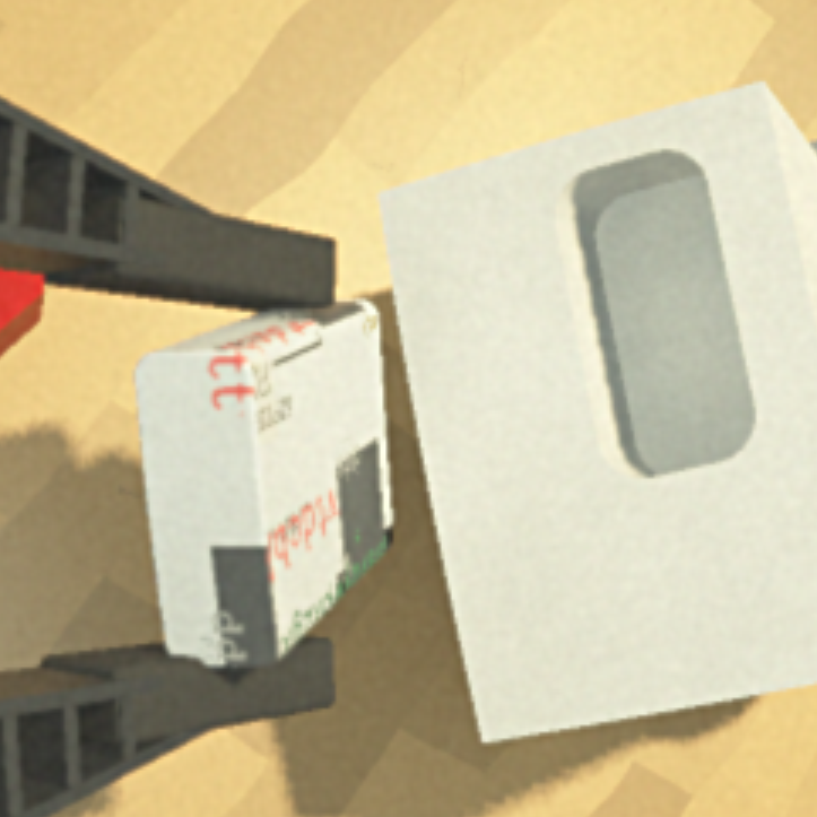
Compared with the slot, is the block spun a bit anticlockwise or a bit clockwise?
clockwise
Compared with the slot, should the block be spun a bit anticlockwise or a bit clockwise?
anticlockwise
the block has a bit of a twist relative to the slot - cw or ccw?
cw
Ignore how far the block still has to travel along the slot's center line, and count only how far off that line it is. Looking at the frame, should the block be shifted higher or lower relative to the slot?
Higher
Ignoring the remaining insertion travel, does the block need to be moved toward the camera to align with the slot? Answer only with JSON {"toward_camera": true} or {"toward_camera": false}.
{"toward_camera": true}
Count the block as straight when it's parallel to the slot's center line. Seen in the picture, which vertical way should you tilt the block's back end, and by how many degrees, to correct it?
Up, 12°
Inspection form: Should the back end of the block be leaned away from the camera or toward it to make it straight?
The back end should be leaned 11° away from the camera.
